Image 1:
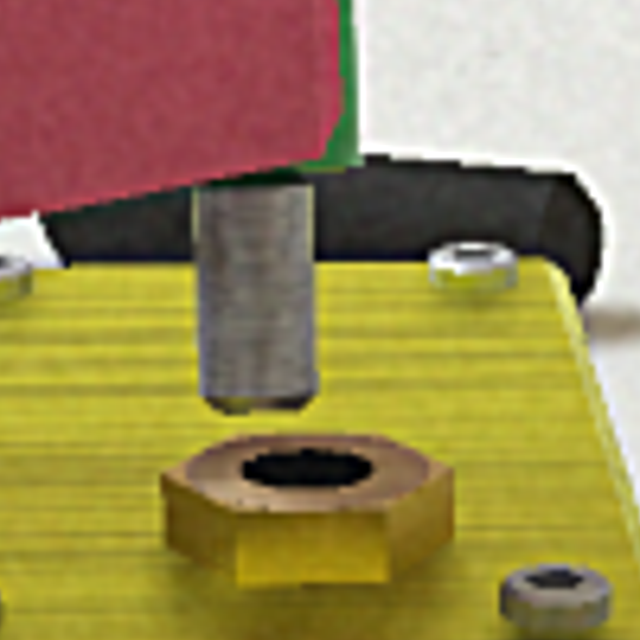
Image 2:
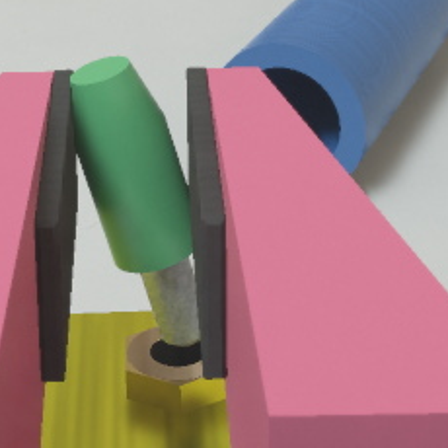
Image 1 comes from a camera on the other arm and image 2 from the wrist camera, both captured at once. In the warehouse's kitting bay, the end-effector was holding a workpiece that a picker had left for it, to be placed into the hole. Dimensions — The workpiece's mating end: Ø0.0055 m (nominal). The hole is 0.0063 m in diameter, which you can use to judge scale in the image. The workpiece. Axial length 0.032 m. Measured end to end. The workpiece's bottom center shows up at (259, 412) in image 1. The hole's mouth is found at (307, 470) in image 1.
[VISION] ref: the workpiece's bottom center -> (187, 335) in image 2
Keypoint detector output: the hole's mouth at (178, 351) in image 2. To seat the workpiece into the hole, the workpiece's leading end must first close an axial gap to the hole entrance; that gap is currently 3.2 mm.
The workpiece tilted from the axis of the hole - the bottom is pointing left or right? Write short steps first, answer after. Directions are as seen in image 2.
Bottom at (187, 335)
30 mm back along its center line: (104, 86)
If it were straight, that would be at (178, 72)
The difference has a component of 74.3 px left
At about 9.67 px/mm, that's 74.3 / 9.67 = 7.7 mm
Its upper end leans asin(7.7 / 30) = 15° that way, so its bottom points right
Answer: Right

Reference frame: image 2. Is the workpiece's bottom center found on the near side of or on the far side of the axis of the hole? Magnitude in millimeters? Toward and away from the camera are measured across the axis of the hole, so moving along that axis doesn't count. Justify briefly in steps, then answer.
Image 2: bottom at (187, 335), hole at (178, 351)
Image 1: bottom at (259, 412), hole at (307, 470)
Let g be the gap along the axis, d the offset away from image 2's camera, and s the offset to the right in image 2
s ≈ 1.1 mm
In image 2 it looks 1.6 mm out along the axis: 0.86 g + 0.52 d = 1.6
In image 1 it looks -2.2 mm across the axis (right is positive): 1.0 d + 0.01 s = -2.2
Solving: g = 3.2 mm, d = -2.2 mm
Answer: Near side, 2.2 mm

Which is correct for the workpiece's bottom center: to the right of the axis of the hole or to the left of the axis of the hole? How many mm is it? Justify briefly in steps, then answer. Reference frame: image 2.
Bottom at (187, 335), hole at (178, 351)
Gap along the axis ≈ 3.2 mm
Pushed straight in, it lands at (188, 362)
Its miss has a component of 10.2 px right
Scale that way ≈ 9.17 px/mm
Offset = 10.2 / 9.17 = 1.1 mm
Answer: Right, 1.1 mm
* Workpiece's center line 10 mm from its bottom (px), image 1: (252, 192)
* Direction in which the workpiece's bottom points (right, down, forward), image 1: [0.03, 1.00, -0.04]
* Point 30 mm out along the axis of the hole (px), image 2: (169, 94)
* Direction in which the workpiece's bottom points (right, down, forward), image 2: [0.30, 0.93, 0.22]
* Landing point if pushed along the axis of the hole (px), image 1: (259, 478)
